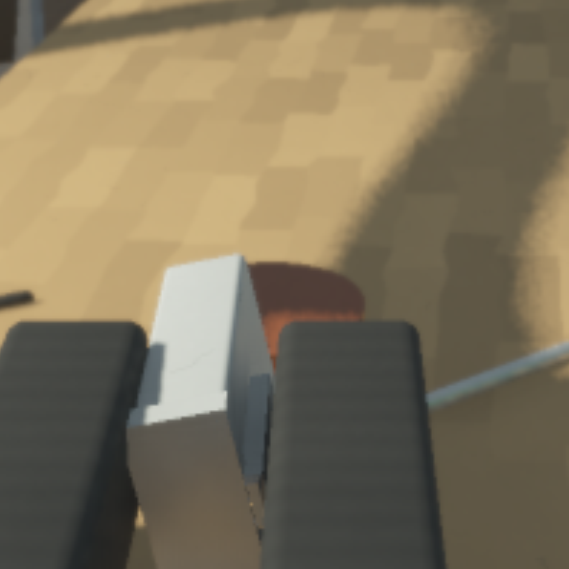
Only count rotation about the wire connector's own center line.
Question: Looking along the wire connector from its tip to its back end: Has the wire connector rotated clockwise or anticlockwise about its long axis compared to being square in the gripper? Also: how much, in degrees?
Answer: Clockwise, 12.2 degrees
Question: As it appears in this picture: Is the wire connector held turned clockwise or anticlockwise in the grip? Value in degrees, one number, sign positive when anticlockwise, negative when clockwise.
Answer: 12.2
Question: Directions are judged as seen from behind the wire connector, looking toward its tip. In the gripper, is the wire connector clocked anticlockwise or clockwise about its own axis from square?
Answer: Anticlockwise
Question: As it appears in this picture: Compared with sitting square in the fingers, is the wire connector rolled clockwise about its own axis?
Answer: No
